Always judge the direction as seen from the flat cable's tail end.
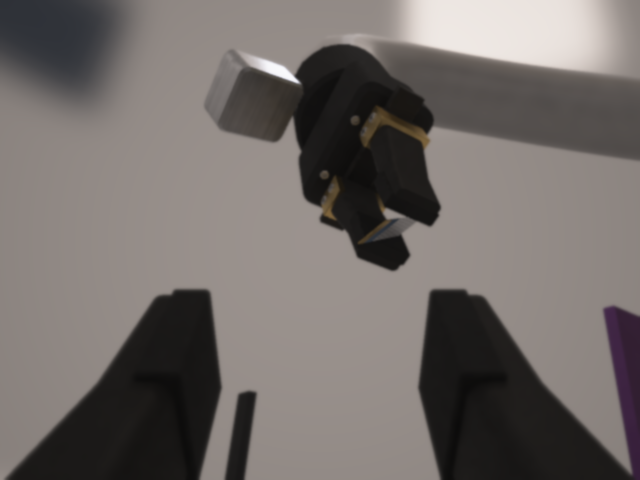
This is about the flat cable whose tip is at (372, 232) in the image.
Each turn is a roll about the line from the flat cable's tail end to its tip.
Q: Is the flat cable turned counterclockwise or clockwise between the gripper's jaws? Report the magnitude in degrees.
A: Counterclockwise, 16.8 degrees
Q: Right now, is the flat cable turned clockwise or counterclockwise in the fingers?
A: Counterclockwise
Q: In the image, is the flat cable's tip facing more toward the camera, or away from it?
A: Toward
